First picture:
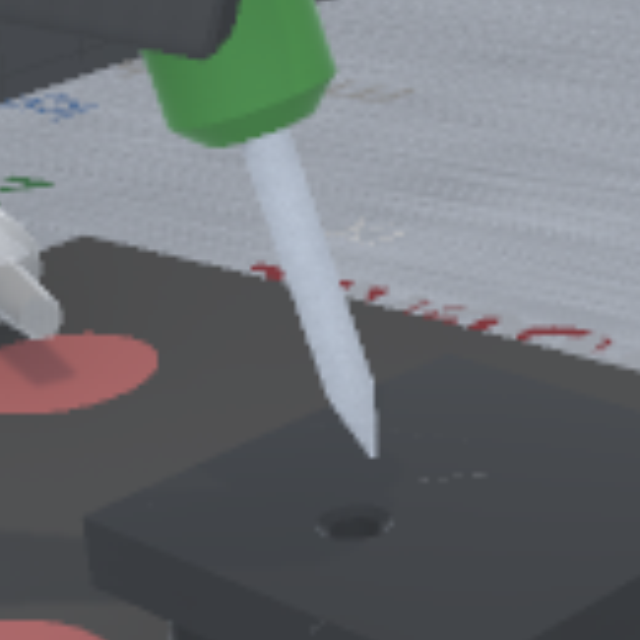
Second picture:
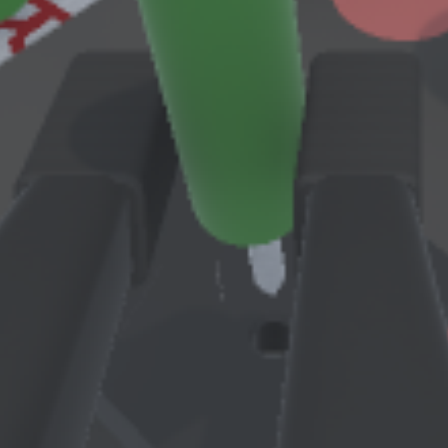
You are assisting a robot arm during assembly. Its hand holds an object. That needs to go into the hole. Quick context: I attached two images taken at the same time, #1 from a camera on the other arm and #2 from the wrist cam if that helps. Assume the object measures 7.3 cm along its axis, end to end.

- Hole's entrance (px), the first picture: (354, 521)
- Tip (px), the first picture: (373, 456)
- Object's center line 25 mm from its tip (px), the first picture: (256, 112)
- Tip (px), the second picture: (273, 293)
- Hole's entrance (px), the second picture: (273, 334)
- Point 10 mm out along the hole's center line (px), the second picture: (275, 274)
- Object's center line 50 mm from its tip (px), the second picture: (227, 52)
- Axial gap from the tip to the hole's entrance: 0.0048 m
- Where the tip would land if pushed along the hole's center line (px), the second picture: (272, 321)
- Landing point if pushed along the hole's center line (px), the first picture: (378, 519)

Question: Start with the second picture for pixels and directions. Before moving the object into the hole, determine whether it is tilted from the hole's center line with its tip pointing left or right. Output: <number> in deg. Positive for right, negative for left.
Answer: 5

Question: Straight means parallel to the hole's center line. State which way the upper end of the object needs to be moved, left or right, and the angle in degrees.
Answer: Right, 5 degrees

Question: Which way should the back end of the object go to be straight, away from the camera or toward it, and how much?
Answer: Away from the camera, 15 degrees.

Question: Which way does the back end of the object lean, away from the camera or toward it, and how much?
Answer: Toward the camera, 15 degrees.

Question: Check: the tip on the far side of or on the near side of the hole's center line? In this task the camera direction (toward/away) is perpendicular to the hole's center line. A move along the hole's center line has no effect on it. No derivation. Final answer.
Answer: Far side

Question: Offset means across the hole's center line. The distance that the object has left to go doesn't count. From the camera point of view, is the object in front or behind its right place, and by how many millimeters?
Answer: Behind, 1.7 mm
